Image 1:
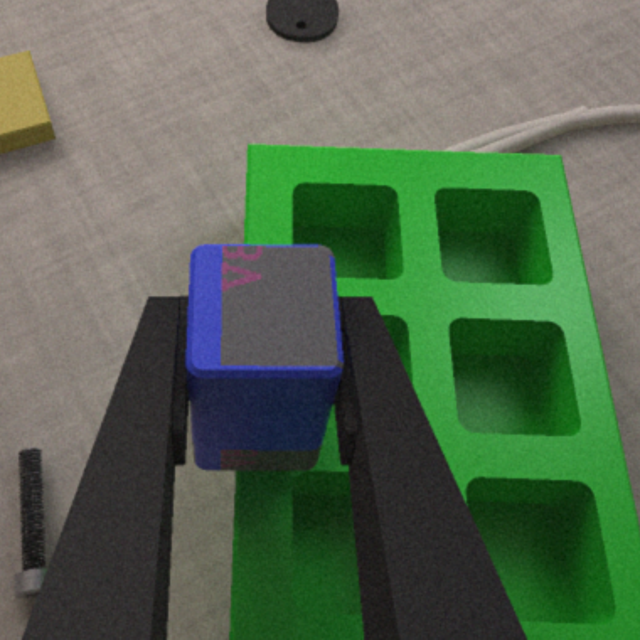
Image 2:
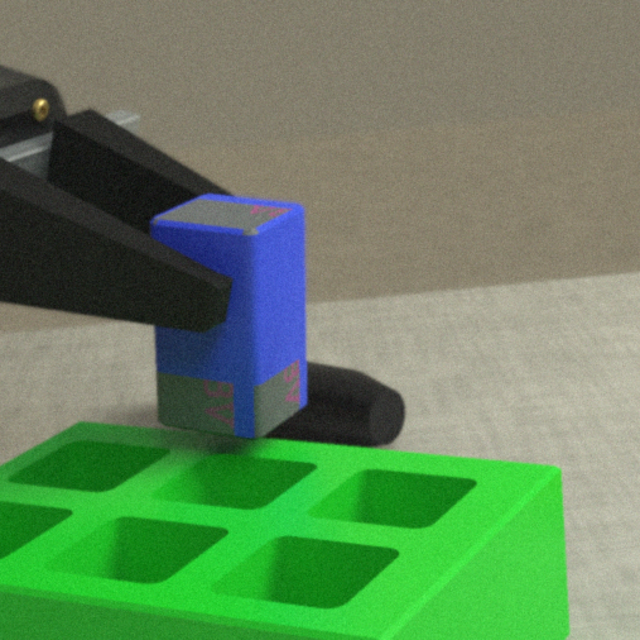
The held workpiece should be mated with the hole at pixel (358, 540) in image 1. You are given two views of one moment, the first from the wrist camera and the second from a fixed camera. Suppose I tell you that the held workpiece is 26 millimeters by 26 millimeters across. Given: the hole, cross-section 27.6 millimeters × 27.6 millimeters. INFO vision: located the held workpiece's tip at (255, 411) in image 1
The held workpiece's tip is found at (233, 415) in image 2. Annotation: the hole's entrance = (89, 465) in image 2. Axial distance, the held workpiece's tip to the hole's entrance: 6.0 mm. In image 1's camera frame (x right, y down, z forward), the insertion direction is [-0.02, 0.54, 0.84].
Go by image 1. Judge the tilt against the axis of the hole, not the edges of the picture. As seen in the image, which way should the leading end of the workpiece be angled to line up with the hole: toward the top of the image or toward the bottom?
top
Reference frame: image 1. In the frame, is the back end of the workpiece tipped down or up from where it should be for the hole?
up
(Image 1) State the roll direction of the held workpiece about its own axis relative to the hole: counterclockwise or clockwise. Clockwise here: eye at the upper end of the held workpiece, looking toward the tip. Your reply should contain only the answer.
counterclockwise
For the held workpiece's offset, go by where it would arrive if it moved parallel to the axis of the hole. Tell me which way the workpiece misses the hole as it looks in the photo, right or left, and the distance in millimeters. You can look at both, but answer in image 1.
Left, 21 millimeters
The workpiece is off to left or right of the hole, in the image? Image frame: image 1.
Left
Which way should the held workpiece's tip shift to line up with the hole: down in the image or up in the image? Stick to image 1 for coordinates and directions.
down
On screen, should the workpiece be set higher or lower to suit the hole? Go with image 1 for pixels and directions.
lower
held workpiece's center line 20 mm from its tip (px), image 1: (258, 372)
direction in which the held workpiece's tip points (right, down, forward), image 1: [-0.02, 0.61, 0.80]
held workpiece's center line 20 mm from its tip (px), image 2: (231, 330)
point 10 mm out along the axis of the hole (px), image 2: (84, 422)
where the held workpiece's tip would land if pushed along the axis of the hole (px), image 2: (236, 440)
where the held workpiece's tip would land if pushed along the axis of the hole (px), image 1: (254, 420)
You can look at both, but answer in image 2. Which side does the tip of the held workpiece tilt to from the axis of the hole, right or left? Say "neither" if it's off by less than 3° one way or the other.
left
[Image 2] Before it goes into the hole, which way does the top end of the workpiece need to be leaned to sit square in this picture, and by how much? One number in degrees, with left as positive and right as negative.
3.9°
